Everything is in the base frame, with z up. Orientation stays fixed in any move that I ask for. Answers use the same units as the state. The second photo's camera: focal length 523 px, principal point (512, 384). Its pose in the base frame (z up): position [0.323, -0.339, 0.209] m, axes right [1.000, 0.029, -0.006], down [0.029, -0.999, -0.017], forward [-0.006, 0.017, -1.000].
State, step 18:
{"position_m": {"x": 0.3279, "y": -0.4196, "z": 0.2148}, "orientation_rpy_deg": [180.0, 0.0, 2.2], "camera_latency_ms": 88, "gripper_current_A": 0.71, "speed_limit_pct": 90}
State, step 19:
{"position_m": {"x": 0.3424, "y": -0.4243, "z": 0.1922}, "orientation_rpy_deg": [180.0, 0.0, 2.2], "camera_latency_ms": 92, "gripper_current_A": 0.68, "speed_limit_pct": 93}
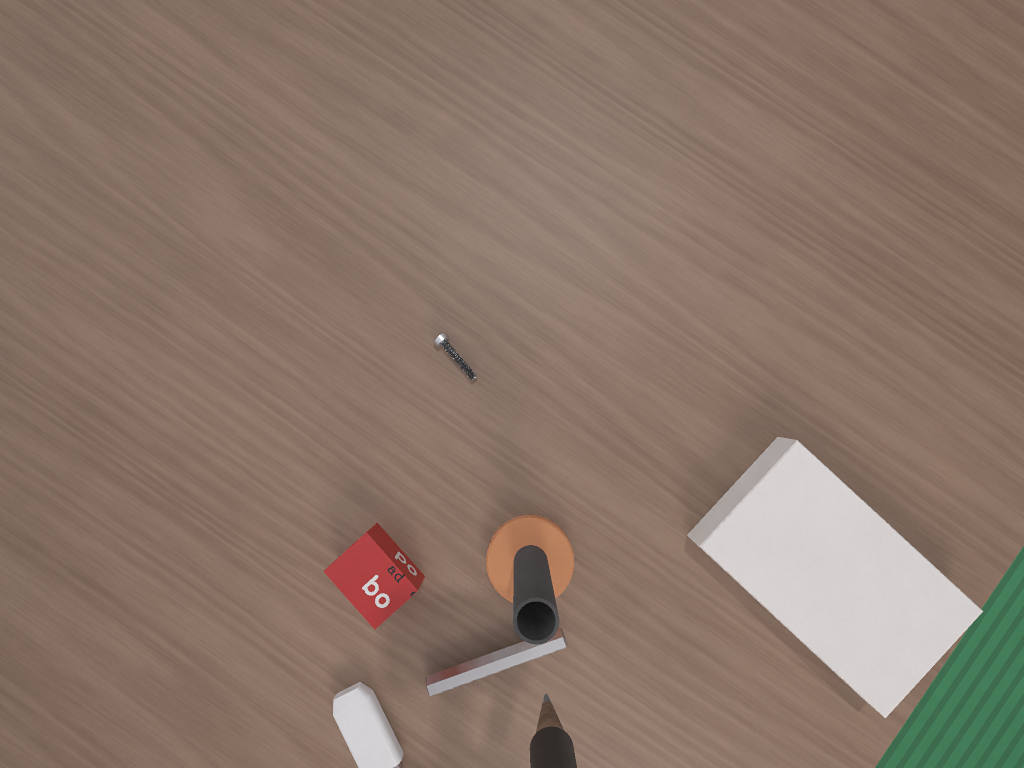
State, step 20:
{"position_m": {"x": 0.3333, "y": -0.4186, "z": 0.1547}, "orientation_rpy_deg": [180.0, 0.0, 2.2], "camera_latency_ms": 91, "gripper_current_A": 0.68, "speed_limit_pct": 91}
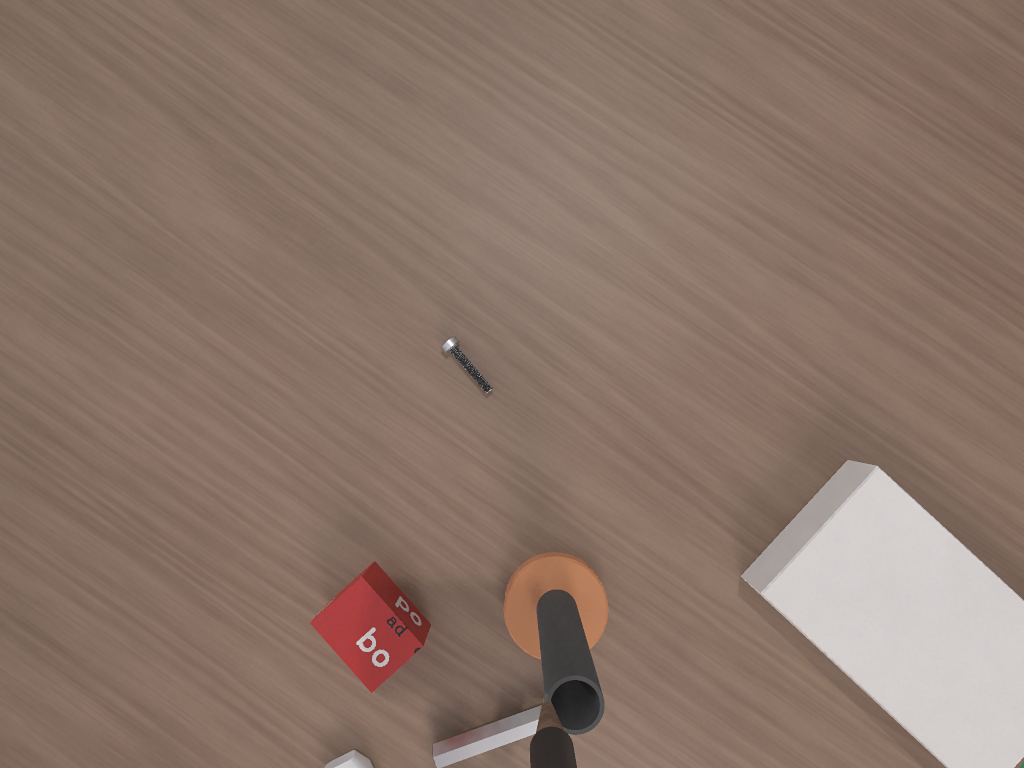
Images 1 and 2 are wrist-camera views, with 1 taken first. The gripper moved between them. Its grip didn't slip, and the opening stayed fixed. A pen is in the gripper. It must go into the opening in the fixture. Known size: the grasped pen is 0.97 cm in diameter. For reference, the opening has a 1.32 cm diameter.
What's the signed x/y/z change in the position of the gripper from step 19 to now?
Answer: {"x": -0.0091, "y": 0.0057, "z": -0.0375}
